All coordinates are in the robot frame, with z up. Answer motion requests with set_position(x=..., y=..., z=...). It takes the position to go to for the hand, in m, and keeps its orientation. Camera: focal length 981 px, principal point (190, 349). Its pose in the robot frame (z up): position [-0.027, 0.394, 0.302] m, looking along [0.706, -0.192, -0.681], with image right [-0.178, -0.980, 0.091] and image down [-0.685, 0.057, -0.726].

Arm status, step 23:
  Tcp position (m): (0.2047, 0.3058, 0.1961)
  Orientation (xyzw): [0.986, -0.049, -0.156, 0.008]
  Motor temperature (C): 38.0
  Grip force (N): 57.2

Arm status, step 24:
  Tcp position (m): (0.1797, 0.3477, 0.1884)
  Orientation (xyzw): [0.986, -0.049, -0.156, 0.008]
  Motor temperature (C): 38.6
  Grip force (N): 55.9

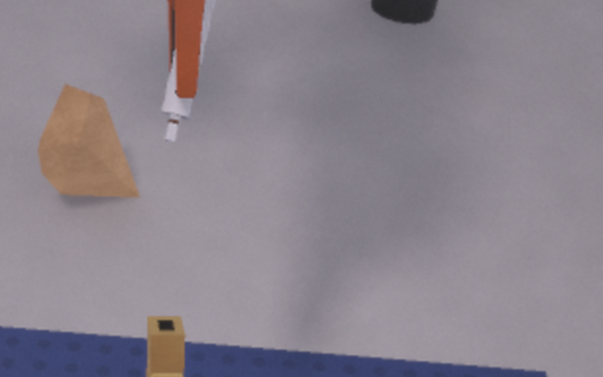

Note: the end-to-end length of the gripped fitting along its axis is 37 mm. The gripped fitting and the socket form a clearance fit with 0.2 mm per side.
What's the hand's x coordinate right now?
0.1797 m
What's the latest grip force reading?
55.9 N
